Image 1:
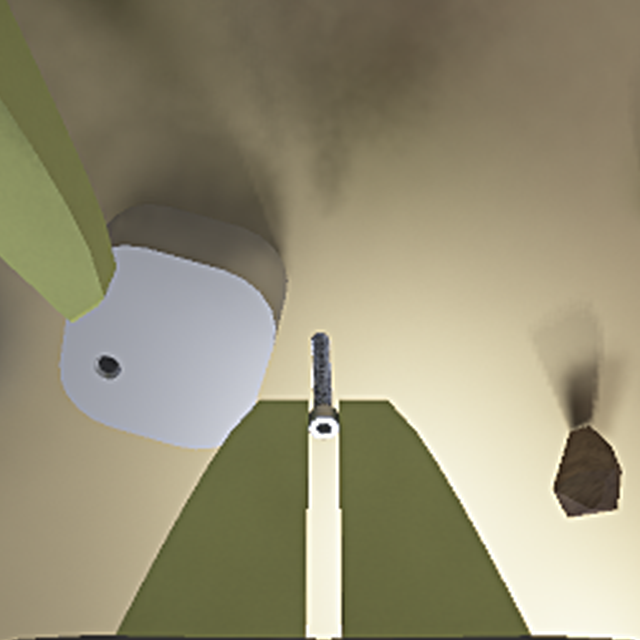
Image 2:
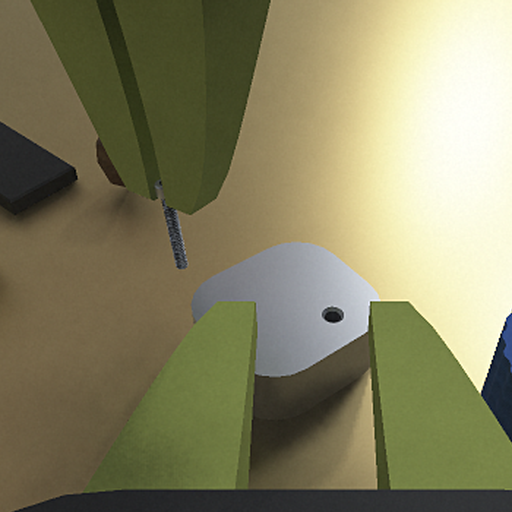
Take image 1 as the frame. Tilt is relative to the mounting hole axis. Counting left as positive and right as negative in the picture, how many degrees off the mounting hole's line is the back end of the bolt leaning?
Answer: -7°

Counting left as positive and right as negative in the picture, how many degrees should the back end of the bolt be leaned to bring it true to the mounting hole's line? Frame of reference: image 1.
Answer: 7°

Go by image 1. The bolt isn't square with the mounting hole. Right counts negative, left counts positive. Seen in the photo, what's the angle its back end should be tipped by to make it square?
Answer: 7°

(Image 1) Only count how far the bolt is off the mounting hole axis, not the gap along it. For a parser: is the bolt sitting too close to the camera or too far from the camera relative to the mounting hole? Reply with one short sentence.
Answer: It is too close to the camera.

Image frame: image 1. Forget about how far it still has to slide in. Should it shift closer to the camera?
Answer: No

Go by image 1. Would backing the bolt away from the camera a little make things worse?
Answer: No

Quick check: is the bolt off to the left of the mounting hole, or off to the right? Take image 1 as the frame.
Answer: It's off to the right.
